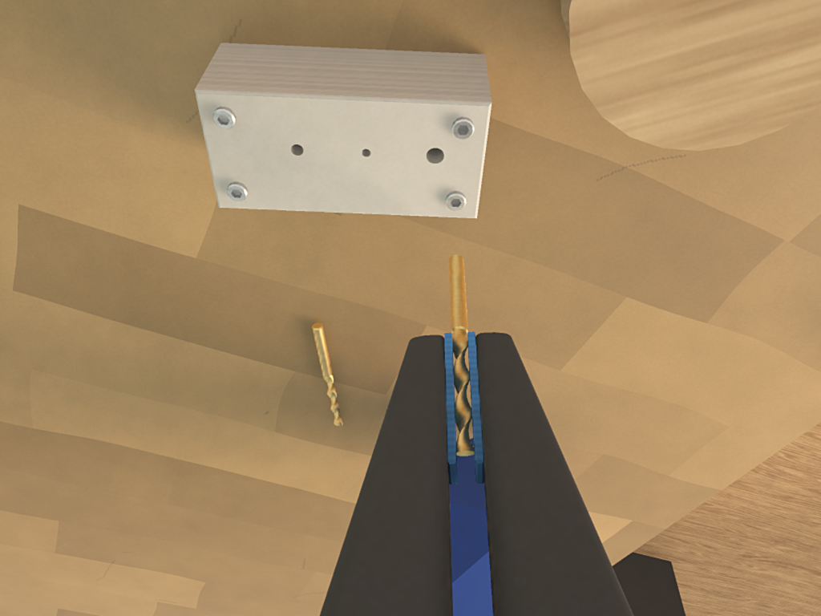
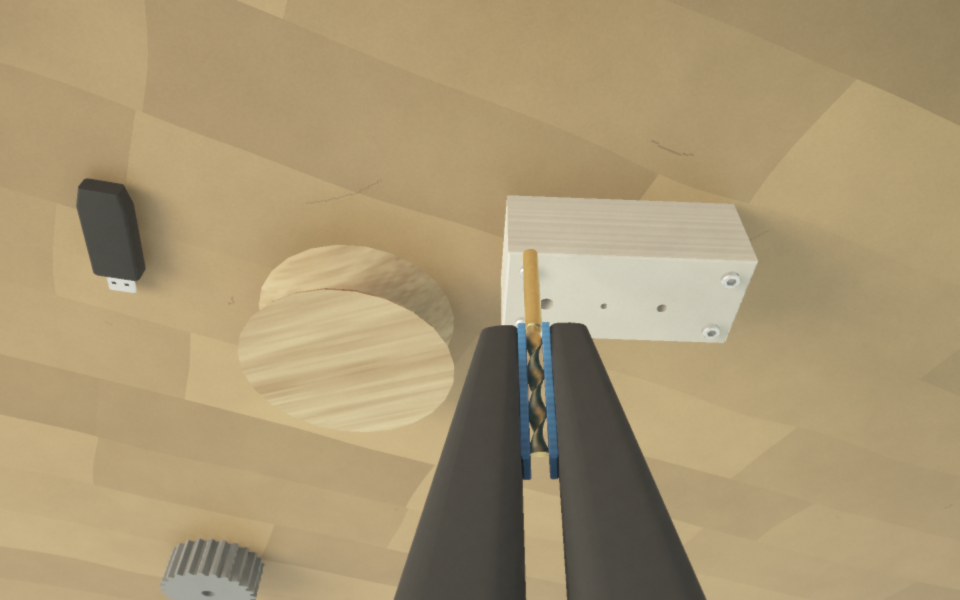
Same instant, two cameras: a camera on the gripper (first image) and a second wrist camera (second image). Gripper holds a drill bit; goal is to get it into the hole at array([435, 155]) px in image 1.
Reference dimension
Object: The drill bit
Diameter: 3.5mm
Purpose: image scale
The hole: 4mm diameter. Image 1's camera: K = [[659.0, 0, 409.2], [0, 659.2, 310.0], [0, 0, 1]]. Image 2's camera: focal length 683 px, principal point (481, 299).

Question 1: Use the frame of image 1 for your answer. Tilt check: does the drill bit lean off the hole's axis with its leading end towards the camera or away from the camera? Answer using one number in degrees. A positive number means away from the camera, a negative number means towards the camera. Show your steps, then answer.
Leading end at (456, 259)
50 mm back along its center line: (464, 435)
If it were straight, that would be at (463, 436)
The difference has a component of 0.9 px towards the camera
At about 3.24 px/mm, that's 0.9 / 3.24 = 0.3 mm
Its back end leans asin(0.3 / 50) = 0° that way
So: 0
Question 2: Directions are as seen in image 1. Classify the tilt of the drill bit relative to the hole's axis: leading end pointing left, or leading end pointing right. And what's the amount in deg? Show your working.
Leading end at (456, 259)
50 mm back along its center line: (464, 435)
If it were straight, that would be at (463, 436)
The difference has a component of 1.1 px right
At about 5.55 px/mm, that's 1.1 / 5.55 = 0.2 mm
Its back end leans asin(0.2 / 50) = 0° that way
So: 0°
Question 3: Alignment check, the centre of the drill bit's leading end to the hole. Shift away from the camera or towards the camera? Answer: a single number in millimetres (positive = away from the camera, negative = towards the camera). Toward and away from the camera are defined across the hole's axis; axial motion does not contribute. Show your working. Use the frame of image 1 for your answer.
Image 1: leading end at (456, 259), hole at (435, 155)
Image 2: leading end at (530, 253), hole at (546, 304)
Let g be the gap along the axis, d the offset away from image 1's camera, and s the offset to the right in image 1
s ≈ 4.2 mm
In image 1 it looks 23.8 mm out along the axis: 0.51 g + 0.86 d - 0.02 s = 23.8
In image 2 it looks -11.8 mm out along the axis: 0.69 g - 0.72 d - 0.04 s = -11.8
Solving: g = 7.5 mm, d = 23.3 mm
So: -23.3
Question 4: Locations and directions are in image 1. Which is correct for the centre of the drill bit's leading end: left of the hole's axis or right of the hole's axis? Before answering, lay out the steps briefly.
Leading end at (456, 259), hole at (435, 155)
Gap along the axis ≈ 7.5 mm
Pushed straight in, it lands at (455, 239)
Its miss has a component of 18.0 px right
Scale that way ≈ 4.33 px/mm
Offset = 18.0 / 4.33 = 4.2 mm
So: right
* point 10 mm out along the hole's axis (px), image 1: (435, 181)
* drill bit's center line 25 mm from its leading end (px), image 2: (533, 333)
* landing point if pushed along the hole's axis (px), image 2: (529, 233)
